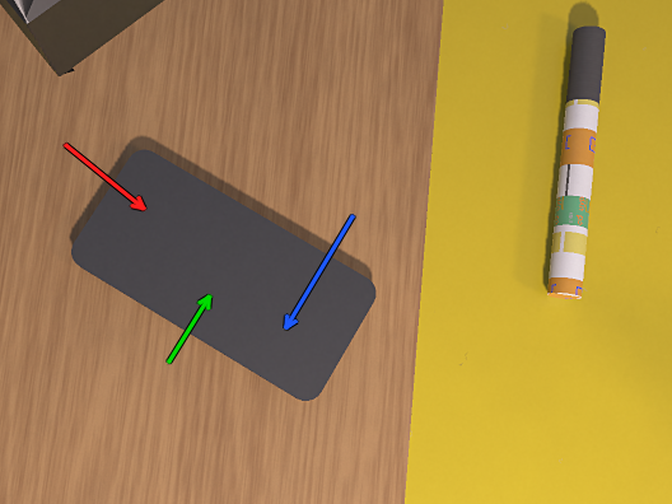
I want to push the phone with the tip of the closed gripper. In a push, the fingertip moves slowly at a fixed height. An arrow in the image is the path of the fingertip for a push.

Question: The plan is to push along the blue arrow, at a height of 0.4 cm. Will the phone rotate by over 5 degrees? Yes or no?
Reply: Yes
